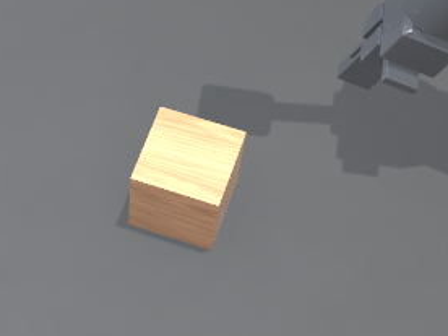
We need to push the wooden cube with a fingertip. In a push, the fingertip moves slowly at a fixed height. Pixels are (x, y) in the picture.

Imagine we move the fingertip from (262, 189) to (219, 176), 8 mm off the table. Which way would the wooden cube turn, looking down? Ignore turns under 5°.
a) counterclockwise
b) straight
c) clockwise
a
